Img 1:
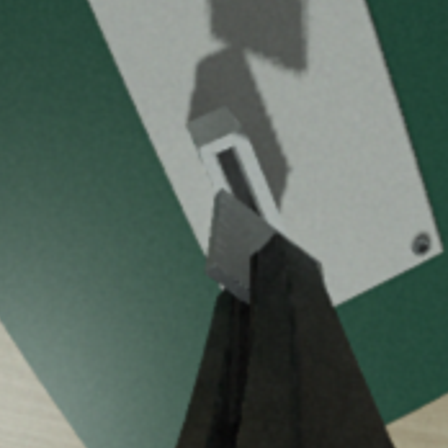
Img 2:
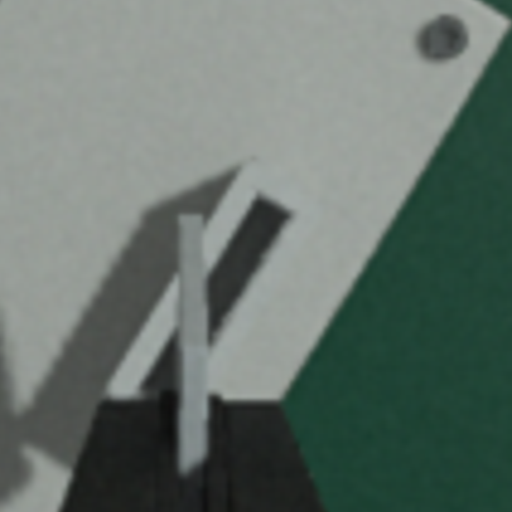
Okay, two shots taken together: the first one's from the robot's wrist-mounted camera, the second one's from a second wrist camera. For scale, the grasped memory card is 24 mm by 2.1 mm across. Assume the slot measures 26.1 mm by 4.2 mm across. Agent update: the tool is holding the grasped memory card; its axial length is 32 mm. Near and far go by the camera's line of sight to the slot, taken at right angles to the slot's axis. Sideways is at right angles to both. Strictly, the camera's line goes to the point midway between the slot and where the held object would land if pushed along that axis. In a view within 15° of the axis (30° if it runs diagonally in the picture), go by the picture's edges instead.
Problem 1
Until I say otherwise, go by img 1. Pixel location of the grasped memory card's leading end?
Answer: (269, 229)

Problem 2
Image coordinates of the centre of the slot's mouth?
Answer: (249, 204)

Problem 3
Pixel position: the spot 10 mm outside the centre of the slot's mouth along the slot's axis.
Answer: (262, 227)

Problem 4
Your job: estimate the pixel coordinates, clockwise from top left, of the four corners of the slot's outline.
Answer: (215, 154), (235, 145), (280, 250), (261, 259)

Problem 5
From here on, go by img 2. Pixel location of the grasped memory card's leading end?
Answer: (187, 330)

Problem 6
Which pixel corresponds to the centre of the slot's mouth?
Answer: (208, 310)

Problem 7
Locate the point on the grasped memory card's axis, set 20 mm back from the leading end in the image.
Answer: (189, 421)

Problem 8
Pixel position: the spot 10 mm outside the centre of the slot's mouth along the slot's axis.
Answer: (199, 324)

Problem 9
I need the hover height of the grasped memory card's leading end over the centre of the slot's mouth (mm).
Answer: 13

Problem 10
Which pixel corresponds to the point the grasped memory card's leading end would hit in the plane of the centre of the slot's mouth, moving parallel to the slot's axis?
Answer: (199, 312)

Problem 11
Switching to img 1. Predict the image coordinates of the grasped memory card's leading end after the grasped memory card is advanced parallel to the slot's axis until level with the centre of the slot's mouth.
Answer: (251, 200)

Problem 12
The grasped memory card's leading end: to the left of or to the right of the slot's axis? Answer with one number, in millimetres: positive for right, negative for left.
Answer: 1

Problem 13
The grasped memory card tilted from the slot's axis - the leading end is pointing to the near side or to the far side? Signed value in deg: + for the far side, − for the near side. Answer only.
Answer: 11

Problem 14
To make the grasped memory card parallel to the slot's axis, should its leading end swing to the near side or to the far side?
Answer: Near side

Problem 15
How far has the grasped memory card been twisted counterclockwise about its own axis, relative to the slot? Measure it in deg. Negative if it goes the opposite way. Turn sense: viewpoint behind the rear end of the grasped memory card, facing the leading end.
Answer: 29

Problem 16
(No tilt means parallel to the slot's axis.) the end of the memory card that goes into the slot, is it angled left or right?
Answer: right

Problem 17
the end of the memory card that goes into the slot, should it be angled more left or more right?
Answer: left

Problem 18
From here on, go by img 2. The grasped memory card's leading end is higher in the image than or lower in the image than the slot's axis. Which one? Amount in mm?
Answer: 0 mm
